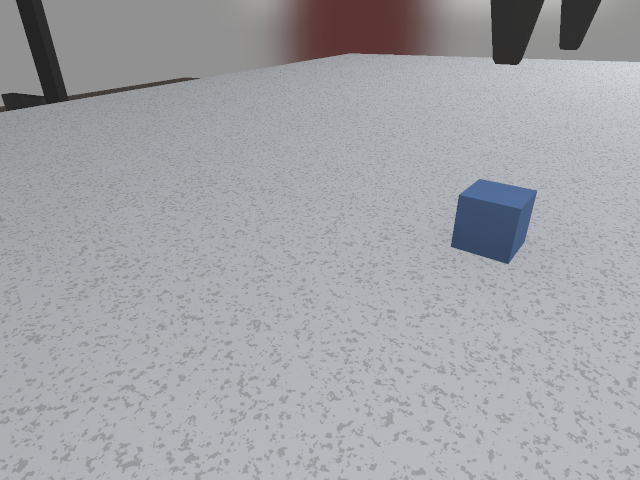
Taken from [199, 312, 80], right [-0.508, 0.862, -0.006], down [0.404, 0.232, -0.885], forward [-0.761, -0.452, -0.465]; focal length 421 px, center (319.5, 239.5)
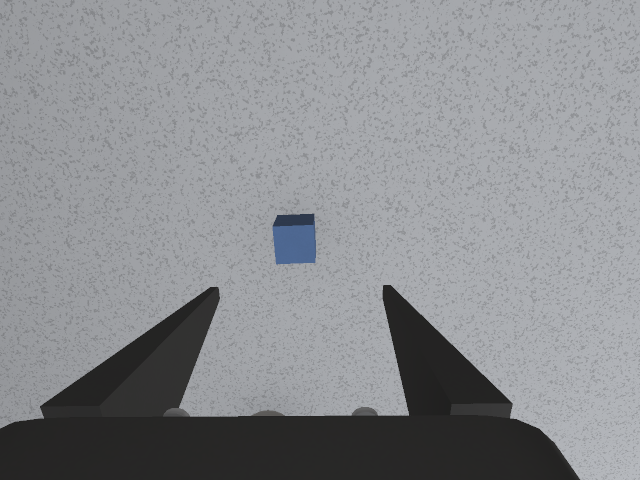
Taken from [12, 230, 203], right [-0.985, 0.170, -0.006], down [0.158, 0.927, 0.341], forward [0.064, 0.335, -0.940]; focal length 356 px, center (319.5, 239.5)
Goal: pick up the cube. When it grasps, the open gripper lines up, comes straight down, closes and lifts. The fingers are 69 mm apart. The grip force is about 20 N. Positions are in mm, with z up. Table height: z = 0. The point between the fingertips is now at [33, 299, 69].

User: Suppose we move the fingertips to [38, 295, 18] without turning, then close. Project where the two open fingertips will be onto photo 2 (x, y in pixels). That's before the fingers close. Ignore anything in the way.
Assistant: [232, 243] and [357, 241]

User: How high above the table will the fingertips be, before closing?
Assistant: 18 mm

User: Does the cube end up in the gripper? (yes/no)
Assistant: yes

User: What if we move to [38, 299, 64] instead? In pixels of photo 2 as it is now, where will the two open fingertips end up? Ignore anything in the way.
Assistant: [210, 289] and [368, 287]

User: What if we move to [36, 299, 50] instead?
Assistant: [222, 274] and [368, 273]

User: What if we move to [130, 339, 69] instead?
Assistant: [45, 395] and [188, 394]
